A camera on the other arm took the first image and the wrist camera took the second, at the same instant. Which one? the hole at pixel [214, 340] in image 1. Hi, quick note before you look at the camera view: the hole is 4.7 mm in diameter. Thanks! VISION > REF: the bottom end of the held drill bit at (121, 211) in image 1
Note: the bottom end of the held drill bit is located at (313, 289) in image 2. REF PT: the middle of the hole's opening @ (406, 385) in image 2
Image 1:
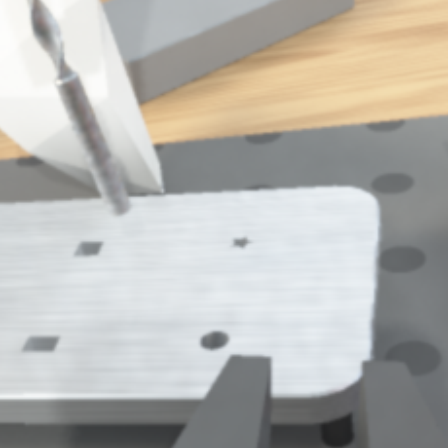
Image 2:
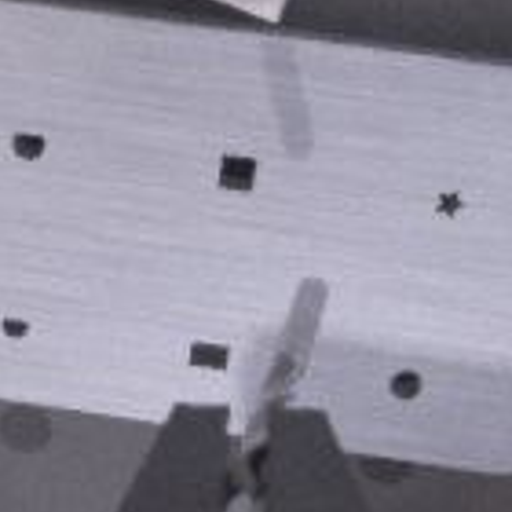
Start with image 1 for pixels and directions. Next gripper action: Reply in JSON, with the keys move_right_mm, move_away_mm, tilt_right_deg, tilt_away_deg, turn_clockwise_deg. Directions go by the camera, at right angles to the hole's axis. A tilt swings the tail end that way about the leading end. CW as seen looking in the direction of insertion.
{"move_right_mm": 10.0, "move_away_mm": -22.8, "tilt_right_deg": 8, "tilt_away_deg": -3, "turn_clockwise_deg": 0}
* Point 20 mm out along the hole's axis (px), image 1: (192, 230)
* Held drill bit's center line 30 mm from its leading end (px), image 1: (49, 39)
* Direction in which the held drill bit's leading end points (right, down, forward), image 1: [0.28, 0.77, 0.57]
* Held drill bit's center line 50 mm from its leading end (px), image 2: (245, 486)
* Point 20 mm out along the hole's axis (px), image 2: (418, 456)
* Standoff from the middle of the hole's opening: 13.1 mm
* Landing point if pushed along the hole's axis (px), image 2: (312, 252)
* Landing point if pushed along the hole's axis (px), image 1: (137, 276)
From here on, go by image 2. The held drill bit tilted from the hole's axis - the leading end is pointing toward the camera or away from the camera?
Away
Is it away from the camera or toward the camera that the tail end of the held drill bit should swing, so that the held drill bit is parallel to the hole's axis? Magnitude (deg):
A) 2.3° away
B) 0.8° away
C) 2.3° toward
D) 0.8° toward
A
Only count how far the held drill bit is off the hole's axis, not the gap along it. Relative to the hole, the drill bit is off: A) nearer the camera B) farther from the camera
A
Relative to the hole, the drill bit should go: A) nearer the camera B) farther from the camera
B
